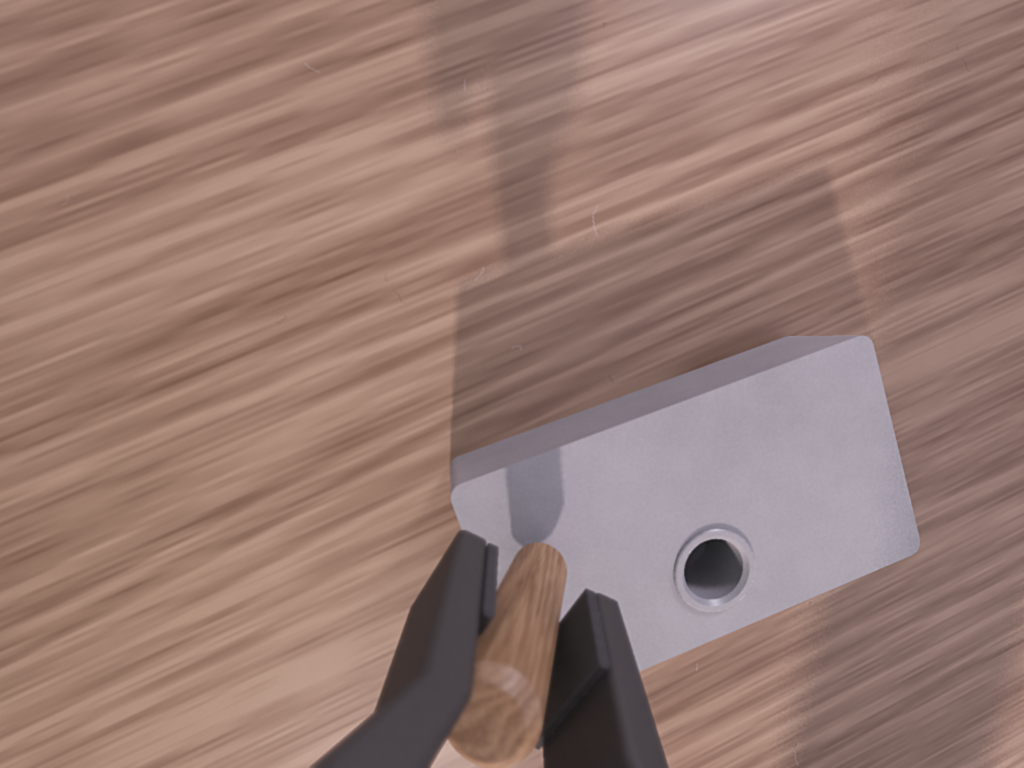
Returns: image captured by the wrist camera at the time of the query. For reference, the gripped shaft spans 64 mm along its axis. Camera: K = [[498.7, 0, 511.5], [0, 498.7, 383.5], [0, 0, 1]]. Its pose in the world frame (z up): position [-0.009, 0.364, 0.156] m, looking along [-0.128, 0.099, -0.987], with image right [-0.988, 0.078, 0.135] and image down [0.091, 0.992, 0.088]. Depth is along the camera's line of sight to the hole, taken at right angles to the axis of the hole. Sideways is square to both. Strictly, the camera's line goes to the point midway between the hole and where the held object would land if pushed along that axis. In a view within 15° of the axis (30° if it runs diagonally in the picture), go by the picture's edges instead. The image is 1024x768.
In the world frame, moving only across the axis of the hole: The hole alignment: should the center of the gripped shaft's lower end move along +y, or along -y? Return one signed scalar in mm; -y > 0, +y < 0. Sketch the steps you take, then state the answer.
Move right ≈ 35.8 mm, along [-0.83, -0.56, 0.00]
Move farther from the camera ≈ 36.2 mm, along [-0.56, 0.83, 0.00]
y: 35.8 × -0.56 + 36.2 × 0.83 = 10.0 mm
Answer: -10.0
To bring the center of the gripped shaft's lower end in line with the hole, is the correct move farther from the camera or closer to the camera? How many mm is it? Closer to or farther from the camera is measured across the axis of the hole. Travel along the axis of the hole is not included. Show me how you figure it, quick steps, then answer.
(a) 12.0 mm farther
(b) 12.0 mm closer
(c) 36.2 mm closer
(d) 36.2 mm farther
Tip at (540, 568), hole at (716, 571)
Gap along the axis ≈ 3.6 mm
Pushed straight in, it lands at (537, 561)
Its miss has a component of 123.2 px closer to the camera
Scale that way ≈ 3.4 px/mm
Offset = 123.2 / 3.4 = 36.2 mm
Answer: d
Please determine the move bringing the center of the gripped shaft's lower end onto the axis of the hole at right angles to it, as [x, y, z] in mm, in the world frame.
[-49.9, 9.9, 0.0]
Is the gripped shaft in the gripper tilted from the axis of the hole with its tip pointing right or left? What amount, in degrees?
Right, 8°
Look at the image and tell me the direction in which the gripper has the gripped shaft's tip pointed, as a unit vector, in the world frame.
[-0.28, 0.16, -0.95]
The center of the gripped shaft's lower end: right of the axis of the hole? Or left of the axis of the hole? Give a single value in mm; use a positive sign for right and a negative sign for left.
-35.8
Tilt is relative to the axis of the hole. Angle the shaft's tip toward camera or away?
toward
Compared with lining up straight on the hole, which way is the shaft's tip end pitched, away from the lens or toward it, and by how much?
Away from the lens, 17°
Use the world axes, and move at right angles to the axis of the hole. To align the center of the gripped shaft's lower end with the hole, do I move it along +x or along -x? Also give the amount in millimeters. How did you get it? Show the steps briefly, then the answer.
Move right ≈ 35.8 mm, along [-0.83, -0.56, 0.00]
Move farther from the camera ≈ 36.2 mm, along [-0.56, 0.83, 0.00]
x: 35.8 × -0.83 + 36.2 × -0.56 = -50.0 mm
Answer: -x, 50.0 mm
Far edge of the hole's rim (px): (733, 593)
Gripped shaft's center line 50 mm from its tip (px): (505, 668)
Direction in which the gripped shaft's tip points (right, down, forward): [0.16, 0.05, 0.99]
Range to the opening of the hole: 15.9 cm
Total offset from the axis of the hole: 50.9 mm
